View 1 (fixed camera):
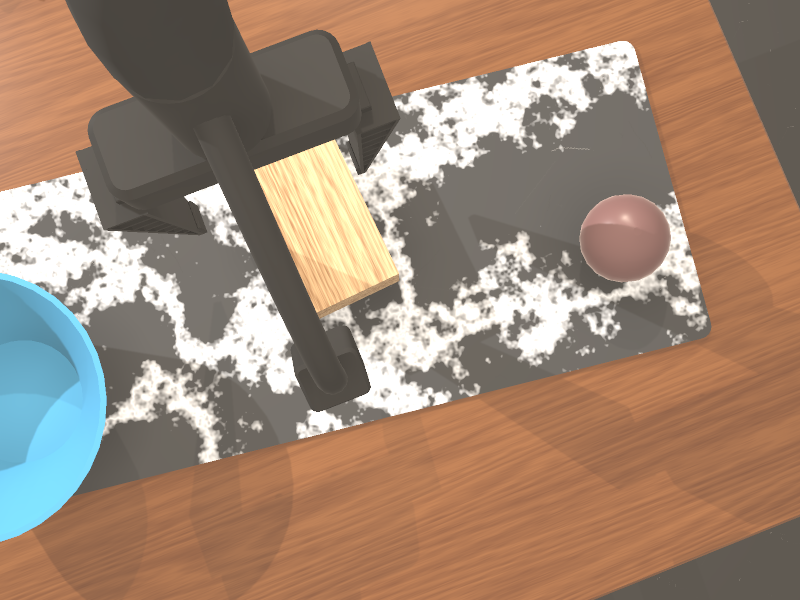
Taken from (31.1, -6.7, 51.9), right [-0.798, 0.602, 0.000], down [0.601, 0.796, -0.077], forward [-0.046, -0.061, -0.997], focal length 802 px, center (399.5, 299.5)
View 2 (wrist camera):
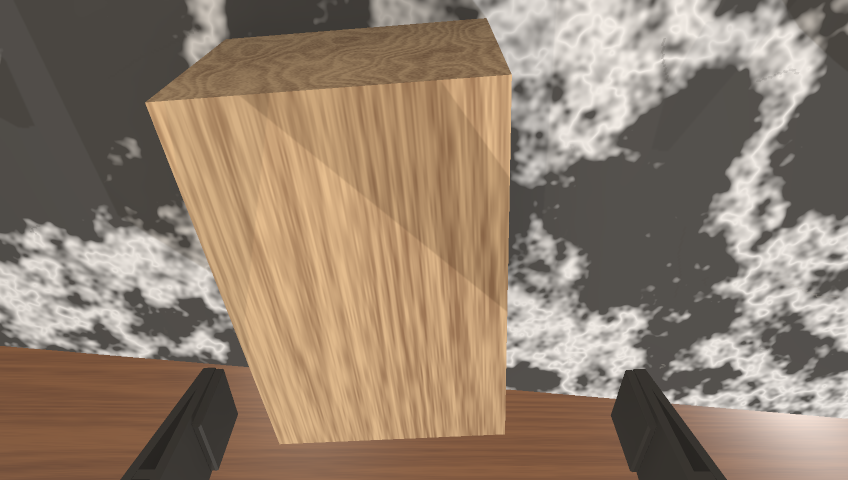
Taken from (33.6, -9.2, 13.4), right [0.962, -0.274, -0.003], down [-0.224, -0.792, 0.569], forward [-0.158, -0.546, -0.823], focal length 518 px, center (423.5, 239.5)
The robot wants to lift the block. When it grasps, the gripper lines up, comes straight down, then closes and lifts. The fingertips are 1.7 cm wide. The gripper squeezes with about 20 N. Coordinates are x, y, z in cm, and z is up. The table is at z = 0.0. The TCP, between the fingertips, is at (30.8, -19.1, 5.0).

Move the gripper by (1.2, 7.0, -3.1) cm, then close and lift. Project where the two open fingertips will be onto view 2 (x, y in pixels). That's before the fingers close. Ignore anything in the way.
(169, 63) and (606, 64)

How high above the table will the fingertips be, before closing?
1.9 cm

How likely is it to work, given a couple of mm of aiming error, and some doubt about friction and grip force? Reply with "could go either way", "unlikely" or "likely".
likely

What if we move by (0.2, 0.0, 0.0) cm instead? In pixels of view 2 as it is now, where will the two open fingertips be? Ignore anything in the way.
(240, 389) and (627, 390)

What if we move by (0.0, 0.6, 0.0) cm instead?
(219, 375) and (615, 376)
